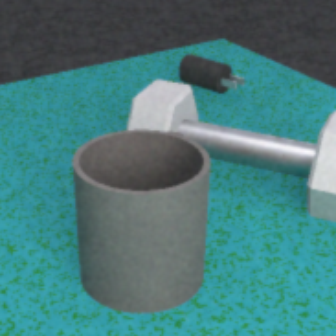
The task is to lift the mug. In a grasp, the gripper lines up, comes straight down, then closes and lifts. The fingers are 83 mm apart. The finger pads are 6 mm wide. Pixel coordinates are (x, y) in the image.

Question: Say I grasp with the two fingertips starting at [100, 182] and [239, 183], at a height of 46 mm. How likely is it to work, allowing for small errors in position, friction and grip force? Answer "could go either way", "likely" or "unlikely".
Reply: could go either way
